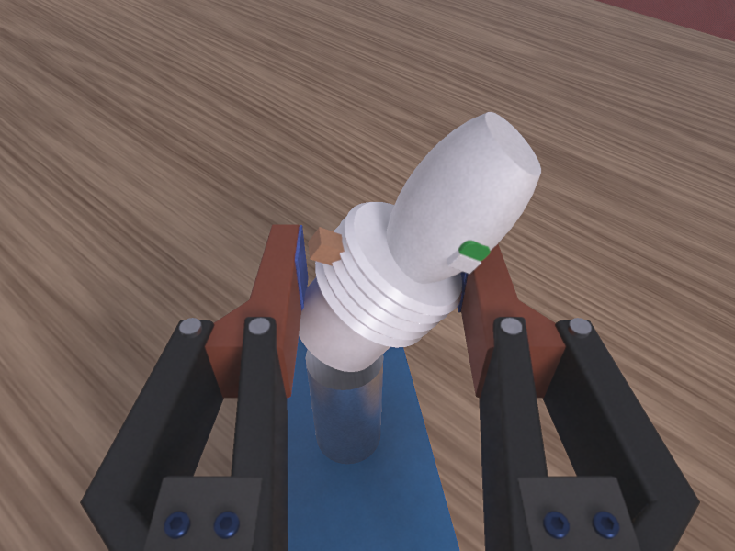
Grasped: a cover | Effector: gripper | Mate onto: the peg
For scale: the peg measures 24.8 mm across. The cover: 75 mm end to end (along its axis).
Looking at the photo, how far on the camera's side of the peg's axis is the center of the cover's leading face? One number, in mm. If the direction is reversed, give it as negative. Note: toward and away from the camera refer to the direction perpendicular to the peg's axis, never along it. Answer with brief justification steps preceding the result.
Leading end at (336, 328), peg at (344, 356)
Gap along the axis ≈ 13.9 mm
Pushed straight on, it lands at (338, 356)
Its miss has a component of 0.6 px away from the camera
Scale that way ≈ 2.56 px/mm
Offset = 0.6 / 2.56 = 0.2 mm
Answer: -0.2
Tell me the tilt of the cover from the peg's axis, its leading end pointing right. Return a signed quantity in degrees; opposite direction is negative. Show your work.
Leading end at (336, 328)
50 mm back along its center line: (440, 219)
If it were straight, that would be at (328, 193)
The difference has a component of 112.6 px right
At about 4.16 px/mm, that's 112.6 / 4.16 = 27.1 mm
Its tail end leans asin(27.1 / 50) = 33° that way, so its leading end points left
Answer: -33
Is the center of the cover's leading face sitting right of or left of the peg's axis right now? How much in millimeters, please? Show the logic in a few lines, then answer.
Leading end at (336, 328), peg at (344, 356)
Gap along the axis ≈ 13.9 mm
Pushed straight on, it lands at (338, 356)
Its miss has a component of 5.8 px left
Scale that way ≈ 3.14 px/mm
Offset = 5.8 / 3.14 = 1.8 mm
Answer: 1.8 mm left
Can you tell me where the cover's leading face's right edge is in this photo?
(377, 341)
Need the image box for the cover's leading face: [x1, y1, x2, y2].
[293, 289, 377, 372]
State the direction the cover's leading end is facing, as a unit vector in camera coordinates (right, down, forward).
[-0.54, 0.60, 0.59]
